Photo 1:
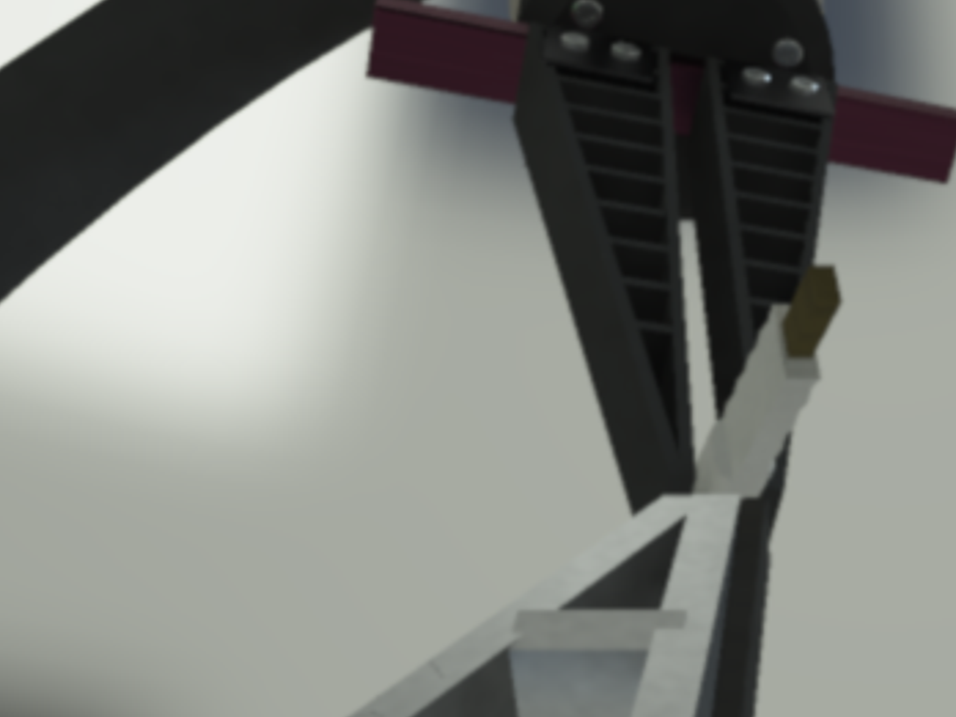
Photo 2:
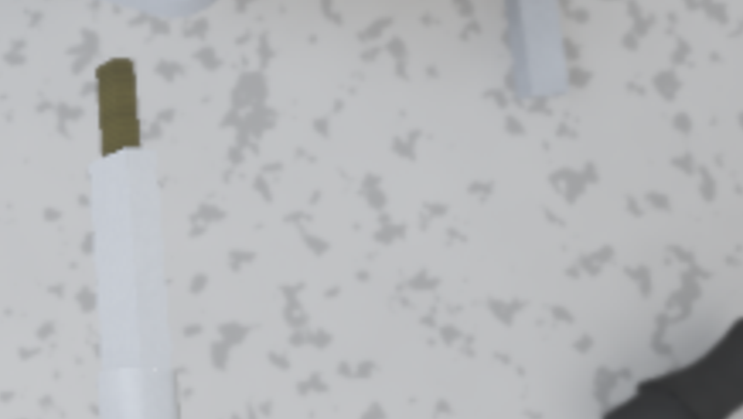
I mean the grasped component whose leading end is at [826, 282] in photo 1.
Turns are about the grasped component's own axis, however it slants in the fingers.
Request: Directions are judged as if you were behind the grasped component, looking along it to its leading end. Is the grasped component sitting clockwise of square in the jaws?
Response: Yes

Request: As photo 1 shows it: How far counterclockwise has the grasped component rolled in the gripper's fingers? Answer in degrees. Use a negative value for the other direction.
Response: +11.2

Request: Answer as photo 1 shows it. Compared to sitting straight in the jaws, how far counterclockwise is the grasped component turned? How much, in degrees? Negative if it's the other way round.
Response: +11.2
